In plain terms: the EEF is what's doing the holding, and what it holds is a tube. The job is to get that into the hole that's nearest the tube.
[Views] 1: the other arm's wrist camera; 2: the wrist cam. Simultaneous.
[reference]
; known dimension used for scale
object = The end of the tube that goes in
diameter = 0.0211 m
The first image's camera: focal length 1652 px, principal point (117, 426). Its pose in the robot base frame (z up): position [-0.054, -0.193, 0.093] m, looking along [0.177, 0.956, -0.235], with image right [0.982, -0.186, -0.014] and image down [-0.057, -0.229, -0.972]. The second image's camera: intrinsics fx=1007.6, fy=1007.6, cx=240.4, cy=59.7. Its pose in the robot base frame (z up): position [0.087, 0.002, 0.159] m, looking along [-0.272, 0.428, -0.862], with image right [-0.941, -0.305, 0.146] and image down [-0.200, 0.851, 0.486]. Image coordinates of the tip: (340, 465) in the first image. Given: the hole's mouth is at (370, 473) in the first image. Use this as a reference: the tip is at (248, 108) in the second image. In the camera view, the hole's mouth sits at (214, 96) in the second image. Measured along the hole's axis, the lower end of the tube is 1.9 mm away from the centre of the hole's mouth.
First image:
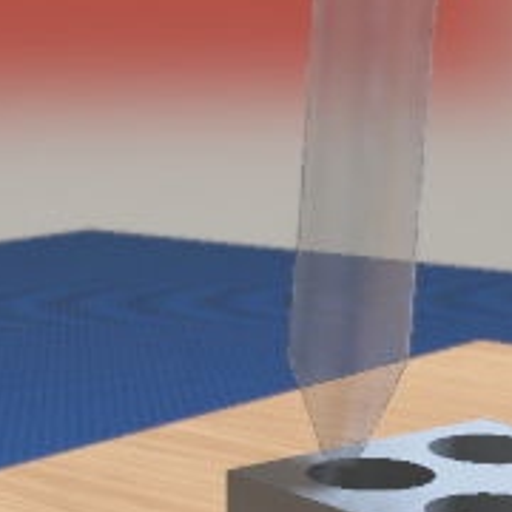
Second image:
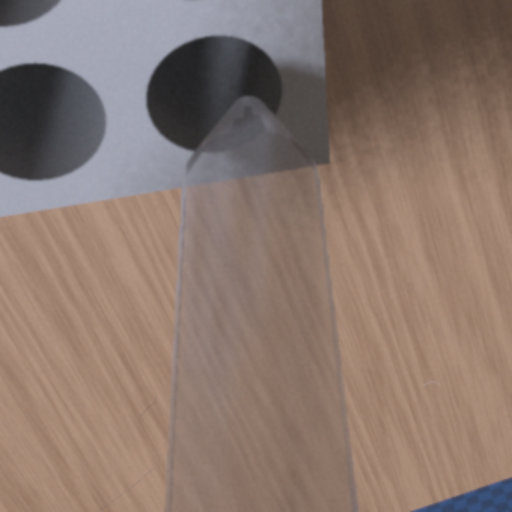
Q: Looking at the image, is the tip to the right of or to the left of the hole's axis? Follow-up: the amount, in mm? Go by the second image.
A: 5.0 mm right
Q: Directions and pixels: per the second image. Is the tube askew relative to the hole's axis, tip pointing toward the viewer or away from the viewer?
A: toward
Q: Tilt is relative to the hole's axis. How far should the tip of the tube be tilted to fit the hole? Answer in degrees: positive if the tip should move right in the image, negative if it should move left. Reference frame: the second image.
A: -9°
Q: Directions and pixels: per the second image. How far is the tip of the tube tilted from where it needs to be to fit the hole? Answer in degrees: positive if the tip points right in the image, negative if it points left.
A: +9°
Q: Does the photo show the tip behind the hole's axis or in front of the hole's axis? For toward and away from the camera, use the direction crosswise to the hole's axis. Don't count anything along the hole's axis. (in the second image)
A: behind
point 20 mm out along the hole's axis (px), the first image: (373, 364)
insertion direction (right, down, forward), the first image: [0.01, 0.97, 0.24]
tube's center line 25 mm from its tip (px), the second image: (251, 210)
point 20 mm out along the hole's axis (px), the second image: (230, 164)
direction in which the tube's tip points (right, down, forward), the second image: [-0.01, -0.56, 0.83]
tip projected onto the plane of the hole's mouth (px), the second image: (246, 102)
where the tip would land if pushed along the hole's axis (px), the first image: (340, 475)
